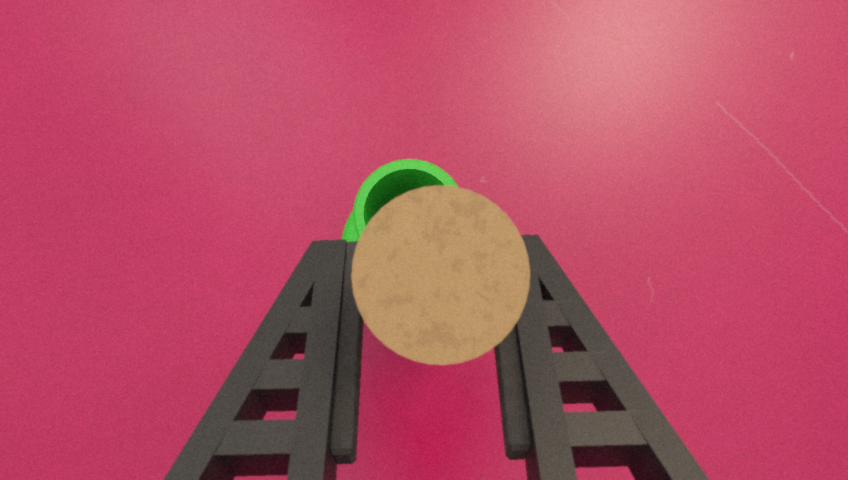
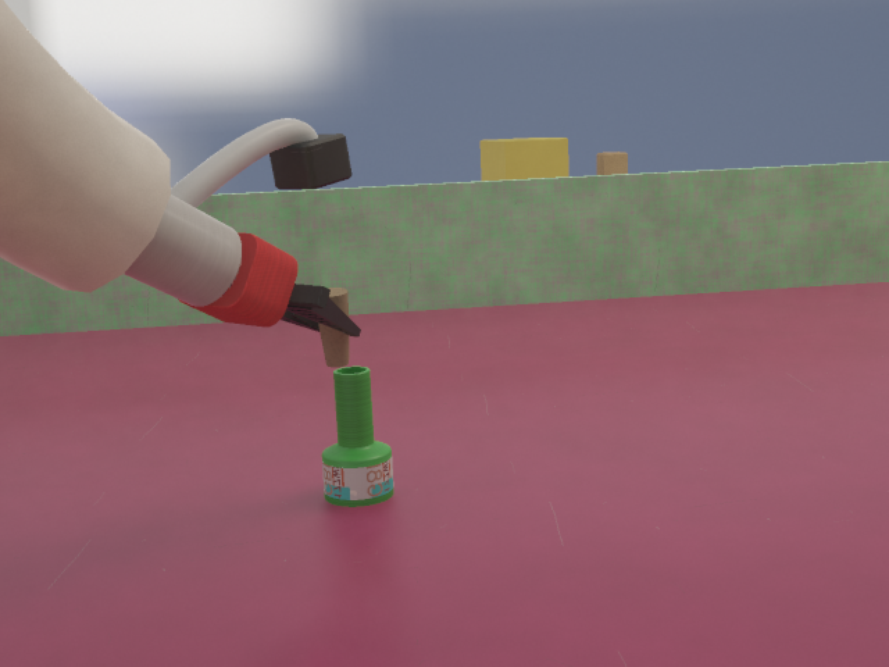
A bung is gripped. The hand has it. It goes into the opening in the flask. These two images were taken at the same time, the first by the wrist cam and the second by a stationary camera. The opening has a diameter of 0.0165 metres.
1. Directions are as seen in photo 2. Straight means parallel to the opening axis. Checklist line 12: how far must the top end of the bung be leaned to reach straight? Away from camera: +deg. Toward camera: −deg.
8°
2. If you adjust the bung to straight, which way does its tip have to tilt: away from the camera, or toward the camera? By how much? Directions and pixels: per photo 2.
Toward the camera, 8 degrees
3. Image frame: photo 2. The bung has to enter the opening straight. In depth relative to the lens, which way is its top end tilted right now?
Toward the lens
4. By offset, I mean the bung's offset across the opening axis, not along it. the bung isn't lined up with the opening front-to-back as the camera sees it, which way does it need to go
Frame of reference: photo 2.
back, away from the camera
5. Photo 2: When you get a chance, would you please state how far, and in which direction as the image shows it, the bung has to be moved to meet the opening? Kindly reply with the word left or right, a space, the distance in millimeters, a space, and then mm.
right 7.4 mm
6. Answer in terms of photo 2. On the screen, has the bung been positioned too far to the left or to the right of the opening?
It has been positioned too far to the left.
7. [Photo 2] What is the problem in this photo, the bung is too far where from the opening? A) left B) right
A
